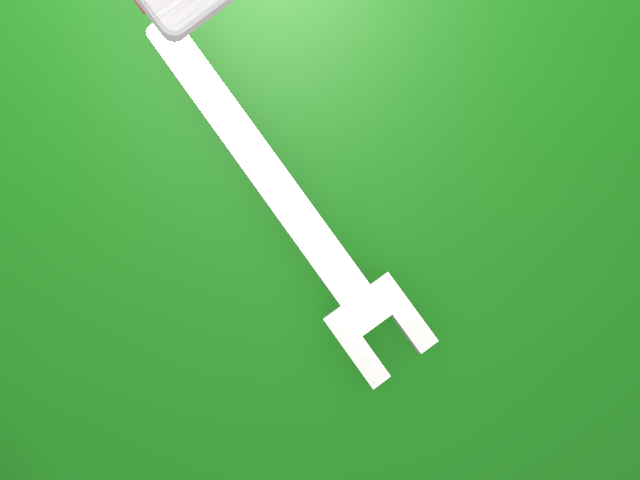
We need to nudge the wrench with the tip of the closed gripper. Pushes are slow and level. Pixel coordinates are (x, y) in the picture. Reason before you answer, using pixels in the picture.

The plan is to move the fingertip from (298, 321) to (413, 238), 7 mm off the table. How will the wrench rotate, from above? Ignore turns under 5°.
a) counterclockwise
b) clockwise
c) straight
Center of mass: (289, 204)
Looking along the push, its line passes 66 mm right of the center of mass.
Pushing on the right turns it counterclockwise.
Answer: a
